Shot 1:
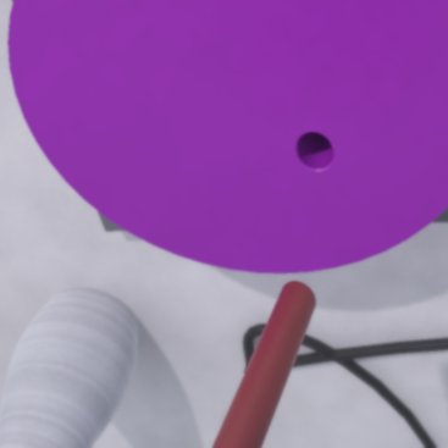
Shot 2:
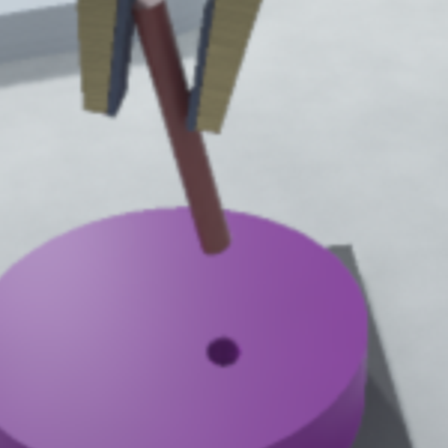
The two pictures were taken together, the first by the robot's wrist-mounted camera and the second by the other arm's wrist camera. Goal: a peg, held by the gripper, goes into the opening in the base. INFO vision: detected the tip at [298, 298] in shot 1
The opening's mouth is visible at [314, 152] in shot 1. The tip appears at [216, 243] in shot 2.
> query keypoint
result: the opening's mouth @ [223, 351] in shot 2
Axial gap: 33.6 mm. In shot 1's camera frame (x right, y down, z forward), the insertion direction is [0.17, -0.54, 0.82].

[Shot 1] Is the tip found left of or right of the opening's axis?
right

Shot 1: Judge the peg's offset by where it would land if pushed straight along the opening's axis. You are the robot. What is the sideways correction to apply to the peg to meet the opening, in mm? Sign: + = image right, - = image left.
-1.1 mm

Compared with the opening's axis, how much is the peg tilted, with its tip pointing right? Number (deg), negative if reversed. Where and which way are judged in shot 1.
11

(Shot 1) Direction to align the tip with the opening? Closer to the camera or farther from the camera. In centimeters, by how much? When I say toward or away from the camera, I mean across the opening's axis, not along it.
0.48 cm closer

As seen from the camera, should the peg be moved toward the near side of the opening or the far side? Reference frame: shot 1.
near

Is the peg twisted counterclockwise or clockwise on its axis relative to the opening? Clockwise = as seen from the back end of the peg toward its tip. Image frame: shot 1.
clockwise

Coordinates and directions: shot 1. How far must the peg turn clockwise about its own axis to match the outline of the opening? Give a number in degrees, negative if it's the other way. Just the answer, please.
-12

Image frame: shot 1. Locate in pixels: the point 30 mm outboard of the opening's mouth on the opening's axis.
[297, 262]

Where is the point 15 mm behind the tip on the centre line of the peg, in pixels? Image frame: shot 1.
[268, 371]

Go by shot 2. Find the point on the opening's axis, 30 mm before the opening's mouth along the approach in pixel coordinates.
[216, 243]

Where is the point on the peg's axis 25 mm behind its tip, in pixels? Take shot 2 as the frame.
[185, 136]

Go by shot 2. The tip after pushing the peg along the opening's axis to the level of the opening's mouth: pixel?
[224, 365]

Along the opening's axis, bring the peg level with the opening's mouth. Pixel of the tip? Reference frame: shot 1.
[317, 170]

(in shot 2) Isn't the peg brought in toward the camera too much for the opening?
Yes

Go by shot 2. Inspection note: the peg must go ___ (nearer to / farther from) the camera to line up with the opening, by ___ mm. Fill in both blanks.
Farther from, 4.9 mm
